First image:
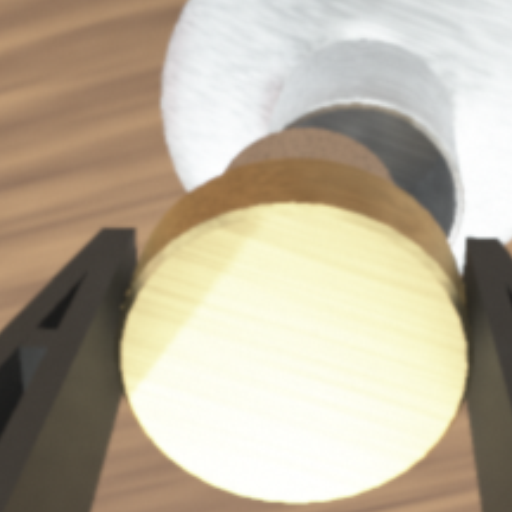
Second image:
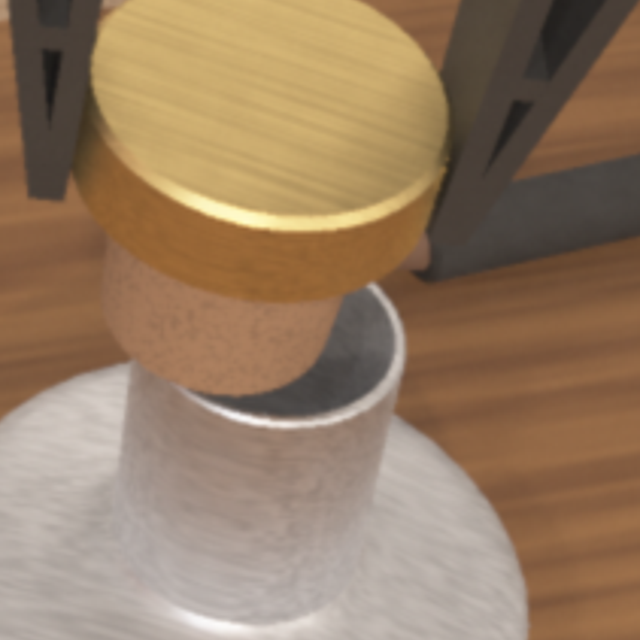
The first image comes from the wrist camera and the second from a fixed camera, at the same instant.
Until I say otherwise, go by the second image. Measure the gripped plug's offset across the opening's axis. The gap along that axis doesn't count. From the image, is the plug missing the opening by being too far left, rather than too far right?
Yes

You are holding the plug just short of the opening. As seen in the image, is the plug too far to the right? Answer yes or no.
No

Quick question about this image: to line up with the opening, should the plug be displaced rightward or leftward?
It should be displaced rightward.

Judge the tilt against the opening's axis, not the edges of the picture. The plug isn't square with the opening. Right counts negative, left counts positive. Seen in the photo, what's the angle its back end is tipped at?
-4°

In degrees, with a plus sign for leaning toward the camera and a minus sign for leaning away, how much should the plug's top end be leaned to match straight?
-4°

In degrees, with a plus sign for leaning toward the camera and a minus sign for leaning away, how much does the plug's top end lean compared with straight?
+4°

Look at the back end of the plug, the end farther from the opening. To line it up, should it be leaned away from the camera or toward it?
Away
